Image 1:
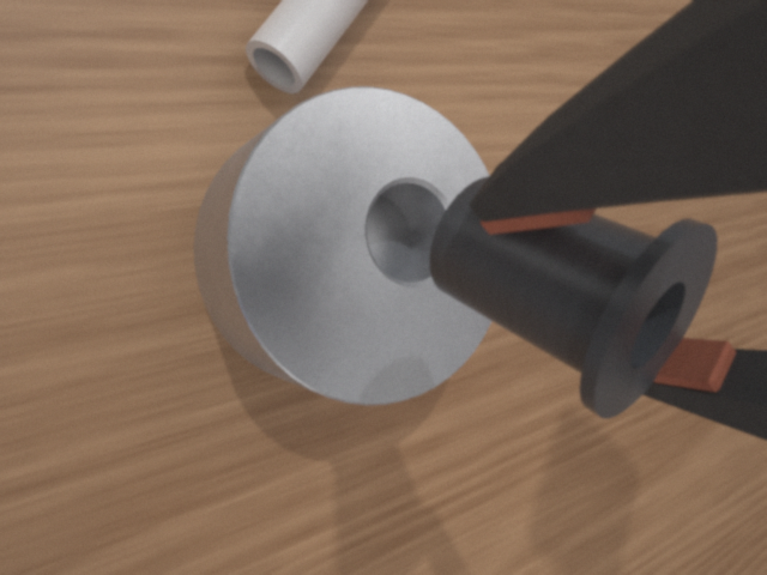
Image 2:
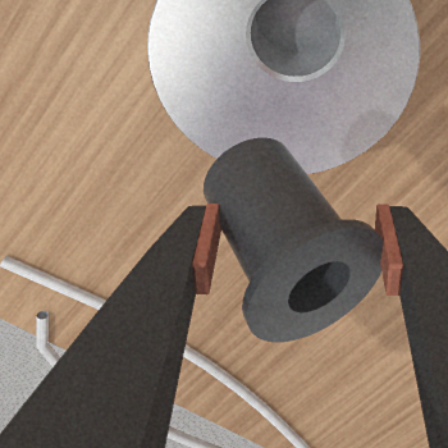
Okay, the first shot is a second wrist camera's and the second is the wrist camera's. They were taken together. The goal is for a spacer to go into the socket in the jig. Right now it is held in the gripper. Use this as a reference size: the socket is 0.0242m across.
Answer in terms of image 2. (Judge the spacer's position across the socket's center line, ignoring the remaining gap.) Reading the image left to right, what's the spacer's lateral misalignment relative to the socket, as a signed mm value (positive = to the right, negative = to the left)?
-8.0 mm

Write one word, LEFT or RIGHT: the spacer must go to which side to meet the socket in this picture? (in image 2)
RIGHT

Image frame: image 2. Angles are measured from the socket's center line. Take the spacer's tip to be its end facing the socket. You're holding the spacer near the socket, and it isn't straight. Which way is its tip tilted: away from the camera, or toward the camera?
toward

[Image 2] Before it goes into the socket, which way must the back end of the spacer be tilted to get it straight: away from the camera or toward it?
The back end must be tilted 7° toward the camera.

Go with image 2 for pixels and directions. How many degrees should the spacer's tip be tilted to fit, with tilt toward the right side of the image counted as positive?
28°

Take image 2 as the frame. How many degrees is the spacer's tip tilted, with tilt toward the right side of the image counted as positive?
-28°

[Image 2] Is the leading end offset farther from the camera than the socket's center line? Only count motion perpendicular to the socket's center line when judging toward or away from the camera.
yes
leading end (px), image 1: [474, 237]
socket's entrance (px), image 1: [413, 232]
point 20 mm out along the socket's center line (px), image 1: [465, 224]
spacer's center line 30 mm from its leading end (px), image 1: [654, 324]
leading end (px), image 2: [248, 177]
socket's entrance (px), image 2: [295, 36]
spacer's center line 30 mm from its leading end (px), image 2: [318, 285]
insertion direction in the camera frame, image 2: [0.01, -0.46, 0.89]
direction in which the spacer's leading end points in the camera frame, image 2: [-0.45, -0.54, 0.71]
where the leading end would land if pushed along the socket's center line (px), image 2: [261, 88]
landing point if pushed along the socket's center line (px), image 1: [349, 252]

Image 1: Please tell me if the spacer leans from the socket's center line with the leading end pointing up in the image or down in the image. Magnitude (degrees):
up, 27 deg

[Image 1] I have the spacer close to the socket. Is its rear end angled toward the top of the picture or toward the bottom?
Bottom
